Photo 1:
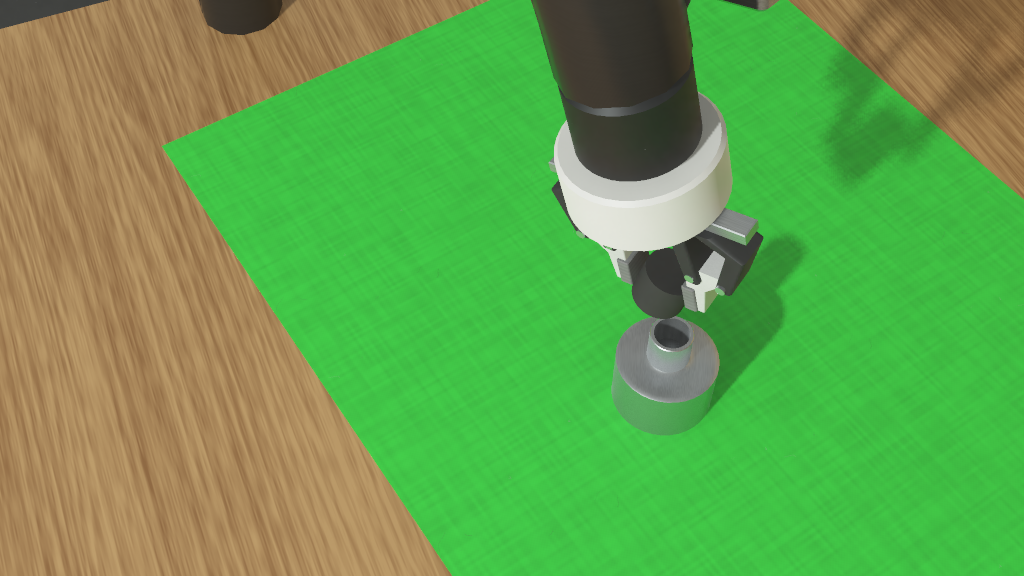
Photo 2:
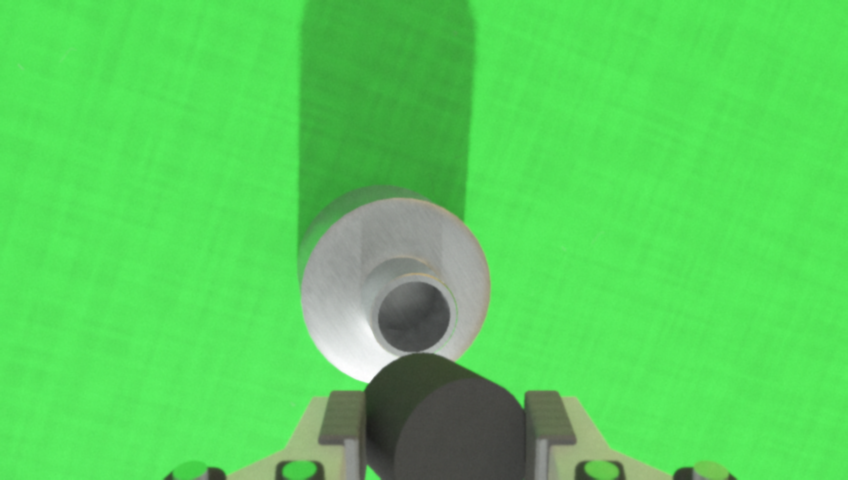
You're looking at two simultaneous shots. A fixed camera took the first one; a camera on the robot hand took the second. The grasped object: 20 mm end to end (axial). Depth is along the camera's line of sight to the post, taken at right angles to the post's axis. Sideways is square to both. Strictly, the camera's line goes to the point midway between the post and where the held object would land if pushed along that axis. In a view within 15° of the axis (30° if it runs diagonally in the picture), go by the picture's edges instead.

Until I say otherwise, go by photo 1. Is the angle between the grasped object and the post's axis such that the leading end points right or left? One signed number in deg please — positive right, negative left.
-13

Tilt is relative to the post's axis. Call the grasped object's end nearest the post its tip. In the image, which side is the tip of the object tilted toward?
Left

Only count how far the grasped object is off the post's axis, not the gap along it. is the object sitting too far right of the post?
no

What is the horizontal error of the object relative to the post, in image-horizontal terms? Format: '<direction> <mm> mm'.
left 9.6 mm

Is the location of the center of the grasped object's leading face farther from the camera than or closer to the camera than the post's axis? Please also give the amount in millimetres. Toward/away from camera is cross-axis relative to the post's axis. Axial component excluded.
5.4 mm closer
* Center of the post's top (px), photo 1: (672, 333)
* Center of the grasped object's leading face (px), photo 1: (657, 295)
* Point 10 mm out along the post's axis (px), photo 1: (674, 321)
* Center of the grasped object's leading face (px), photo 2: (416, 417)
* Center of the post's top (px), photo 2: (414, 317)
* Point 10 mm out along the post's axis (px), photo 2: (423, 330)
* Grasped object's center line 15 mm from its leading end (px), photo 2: (451, 443)
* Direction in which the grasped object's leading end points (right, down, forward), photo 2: [-0.40, -0.06, 0.91]
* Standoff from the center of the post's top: 35.4 mm
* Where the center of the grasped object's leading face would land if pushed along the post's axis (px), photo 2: (387, 355)
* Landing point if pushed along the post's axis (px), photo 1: (650, 338)

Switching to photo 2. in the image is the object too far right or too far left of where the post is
too far left

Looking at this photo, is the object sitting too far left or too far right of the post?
It's sitting too far left.
